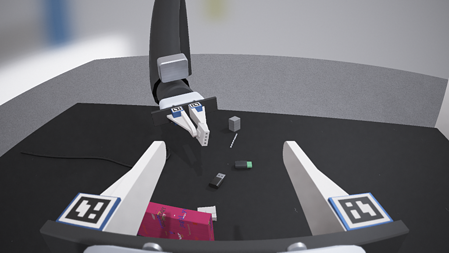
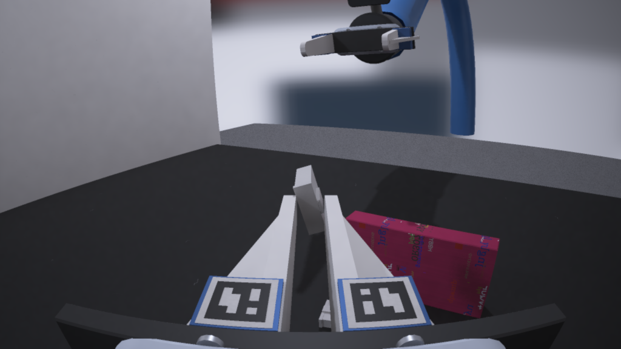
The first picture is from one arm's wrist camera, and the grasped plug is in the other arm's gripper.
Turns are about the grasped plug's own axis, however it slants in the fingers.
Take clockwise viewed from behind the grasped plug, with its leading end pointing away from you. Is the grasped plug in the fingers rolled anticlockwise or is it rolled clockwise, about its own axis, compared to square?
anticlockwise
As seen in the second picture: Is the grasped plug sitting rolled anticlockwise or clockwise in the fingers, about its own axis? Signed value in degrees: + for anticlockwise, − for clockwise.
17
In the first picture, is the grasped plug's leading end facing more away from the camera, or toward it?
toward
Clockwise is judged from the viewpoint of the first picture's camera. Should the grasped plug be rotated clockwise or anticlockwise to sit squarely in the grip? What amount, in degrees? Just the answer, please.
anticlockwise, 17°
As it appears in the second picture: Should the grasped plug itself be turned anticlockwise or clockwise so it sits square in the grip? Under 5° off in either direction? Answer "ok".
clockwise
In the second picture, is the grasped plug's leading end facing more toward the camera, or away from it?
away
